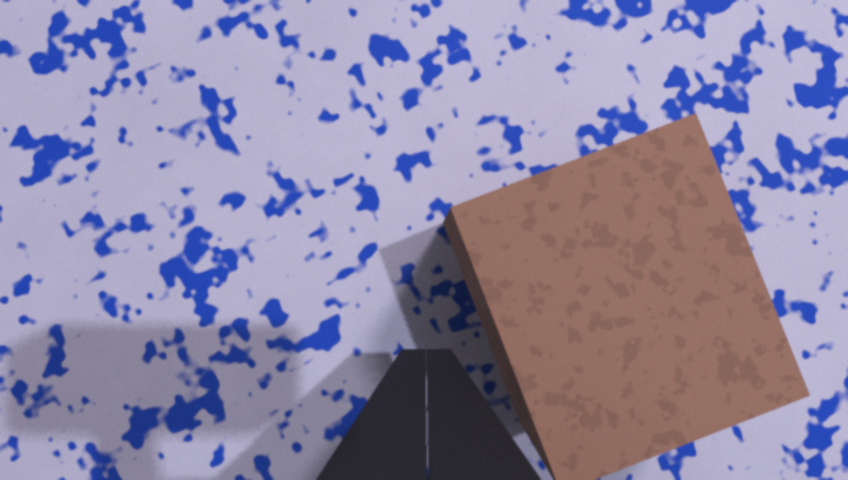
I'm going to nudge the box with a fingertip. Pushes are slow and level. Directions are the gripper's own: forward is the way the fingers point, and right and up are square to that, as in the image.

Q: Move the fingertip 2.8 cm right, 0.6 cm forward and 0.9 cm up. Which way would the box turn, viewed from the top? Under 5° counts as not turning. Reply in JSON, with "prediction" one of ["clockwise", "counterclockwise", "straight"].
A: {"prediction": "straight"}

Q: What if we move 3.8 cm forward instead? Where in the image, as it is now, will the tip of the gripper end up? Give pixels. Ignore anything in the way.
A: (424, 270)

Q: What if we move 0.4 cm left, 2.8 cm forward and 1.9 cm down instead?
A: (410, 346)

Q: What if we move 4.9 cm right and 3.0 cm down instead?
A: (623, 451)

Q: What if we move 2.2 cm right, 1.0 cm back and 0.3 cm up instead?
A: (531, 384)
